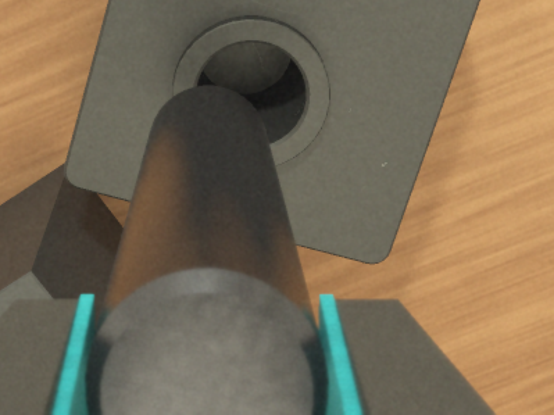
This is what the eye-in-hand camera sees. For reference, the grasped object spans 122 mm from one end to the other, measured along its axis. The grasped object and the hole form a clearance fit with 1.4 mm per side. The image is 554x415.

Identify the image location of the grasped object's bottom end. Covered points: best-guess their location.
x=208, y=142

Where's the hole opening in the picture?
x=251, y=96

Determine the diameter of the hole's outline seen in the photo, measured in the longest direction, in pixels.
111

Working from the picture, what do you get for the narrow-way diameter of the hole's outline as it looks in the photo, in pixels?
104

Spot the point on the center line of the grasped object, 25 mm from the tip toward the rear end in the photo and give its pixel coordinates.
x=207, y=169

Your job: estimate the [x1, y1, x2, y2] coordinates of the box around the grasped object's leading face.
[158, 92, 258, 190]

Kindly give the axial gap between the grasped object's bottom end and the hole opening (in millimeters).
39

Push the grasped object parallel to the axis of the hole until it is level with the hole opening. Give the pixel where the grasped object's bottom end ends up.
x=207, y=89

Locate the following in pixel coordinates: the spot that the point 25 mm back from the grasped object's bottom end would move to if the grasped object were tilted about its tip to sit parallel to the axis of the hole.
x=208, y=185

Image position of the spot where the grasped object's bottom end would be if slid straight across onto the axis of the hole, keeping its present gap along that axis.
x=258, y=150

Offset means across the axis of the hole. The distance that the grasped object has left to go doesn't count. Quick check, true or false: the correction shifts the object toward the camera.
False

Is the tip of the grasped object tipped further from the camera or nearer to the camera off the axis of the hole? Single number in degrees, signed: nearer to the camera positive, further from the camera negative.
-8

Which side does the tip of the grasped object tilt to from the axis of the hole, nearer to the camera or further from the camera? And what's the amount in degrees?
8° further
